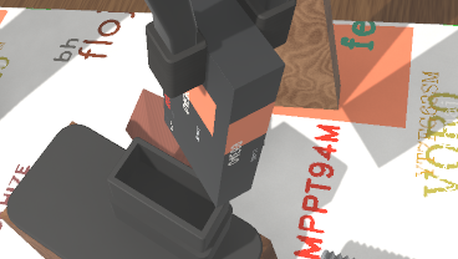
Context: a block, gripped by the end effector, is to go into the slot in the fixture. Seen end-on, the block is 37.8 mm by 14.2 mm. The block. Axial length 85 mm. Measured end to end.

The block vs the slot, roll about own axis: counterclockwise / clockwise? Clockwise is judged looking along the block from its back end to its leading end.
Clockwise
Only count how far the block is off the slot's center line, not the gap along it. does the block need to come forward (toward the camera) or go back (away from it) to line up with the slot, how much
forward, 3 mm
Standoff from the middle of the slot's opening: 26 mm
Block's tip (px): (206, 154)
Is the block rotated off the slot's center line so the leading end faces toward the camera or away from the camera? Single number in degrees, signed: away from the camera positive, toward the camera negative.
-1
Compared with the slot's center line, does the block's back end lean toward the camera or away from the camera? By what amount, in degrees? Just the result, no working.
1° away
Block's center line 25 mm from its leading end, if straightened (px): (208, 125)
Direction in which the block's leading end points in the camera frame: [0.04, 0.56, 0.83]
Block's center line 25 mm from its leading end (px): (208, 124)
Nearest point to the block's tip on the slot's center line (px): (166, 161)
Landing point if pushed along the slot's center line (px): (204, 178)
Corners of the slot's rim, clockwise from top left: (137, 142), (223, 193), (201, 231), (114, 177)
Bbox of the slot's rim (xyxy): [114, 142, 223, 231]
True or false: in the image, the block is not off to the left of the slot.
True
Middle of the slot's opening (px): (168, 185)
